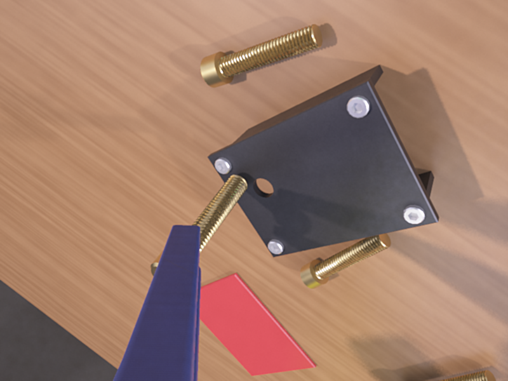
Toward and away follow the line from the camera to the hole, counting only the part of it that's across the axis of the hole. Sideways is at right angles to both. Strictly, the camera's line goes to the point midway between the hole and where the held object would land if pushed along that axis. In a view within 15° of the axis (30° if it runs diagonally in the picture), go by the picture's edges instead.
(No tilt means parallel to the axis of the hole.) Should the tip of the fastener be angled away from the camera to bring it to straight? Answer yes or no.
yes
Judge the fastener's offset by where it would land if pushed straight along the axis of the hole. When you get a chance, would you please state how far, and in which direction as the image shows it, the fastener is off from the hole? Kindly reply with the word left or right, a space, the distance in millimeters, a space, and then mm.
left 8 mm
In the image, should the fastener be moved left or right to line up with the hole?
Right
